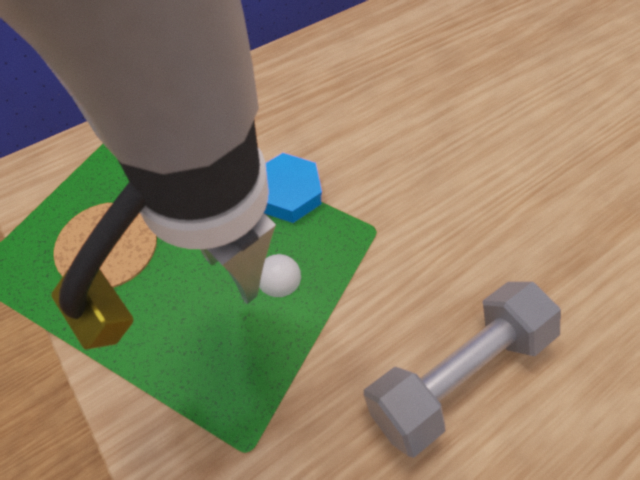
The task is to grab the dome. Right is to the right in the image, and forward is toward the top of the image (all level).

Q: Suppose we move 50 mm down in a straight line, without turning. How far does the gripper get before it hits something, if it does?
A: All the way
